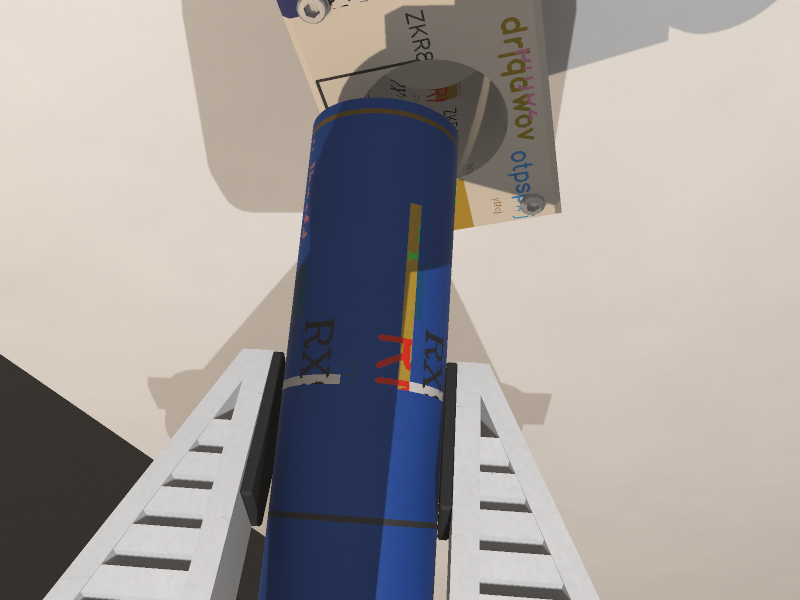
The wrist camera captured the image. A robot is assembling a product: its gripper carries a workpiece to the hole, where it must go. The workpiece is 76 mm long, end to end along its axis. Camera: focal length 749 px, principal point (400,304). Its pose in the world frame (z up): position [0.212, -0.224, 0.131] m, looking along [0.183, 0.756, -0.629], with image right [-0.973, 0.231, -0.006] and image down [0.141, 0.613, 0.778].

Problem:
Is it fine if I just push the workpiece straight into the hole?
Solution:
Not yet. Tilt the workpiece's tail end 4° right and 23° closer to the camera, pivoting on its tip. Shift the workpiece 8.0 mm right and 3.1 mm farther from the camera. Then push it straight in.

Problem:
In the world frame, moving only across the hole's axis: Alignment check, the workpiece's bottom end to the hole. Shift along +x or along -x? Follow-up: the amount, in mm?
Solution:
-x, 7.2 mm

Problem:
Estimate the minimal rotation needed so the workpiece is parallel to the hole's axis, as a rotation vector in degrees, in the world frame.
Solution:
[21, -9, 0]

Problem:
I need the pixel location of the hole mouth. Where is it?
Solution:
(432,125)

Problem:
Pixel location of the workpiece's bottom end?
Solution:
(385,137)

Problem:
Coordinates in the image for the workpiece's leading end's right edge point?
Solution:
(458,141)

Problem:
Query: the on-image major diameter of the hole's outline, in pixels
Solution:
150 px

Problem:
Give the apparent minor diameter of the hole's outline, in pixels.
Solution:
122 px

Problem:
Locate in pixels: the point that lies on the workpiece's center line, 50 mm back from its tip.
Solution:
(360,437)

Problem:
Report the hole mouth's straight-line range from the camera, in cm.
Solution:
13.6 cm

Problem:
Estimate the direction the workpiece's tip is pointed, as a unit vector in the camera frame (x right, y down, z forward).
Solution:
[0.07, -0.96, 0.28]

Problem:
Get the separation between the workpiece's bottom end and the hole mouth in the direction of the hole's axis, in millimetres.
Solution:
7.0 mm

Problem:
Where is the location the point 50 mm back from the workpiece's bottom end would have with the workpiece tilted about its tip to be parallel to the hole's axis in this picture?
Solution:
(378,390)

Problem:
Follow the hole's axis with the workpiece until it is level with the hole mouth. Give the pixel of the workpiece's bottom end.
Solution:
(386,111)

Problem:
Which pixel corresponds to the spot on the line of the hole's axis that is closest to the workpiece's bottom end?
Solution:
(433,151)
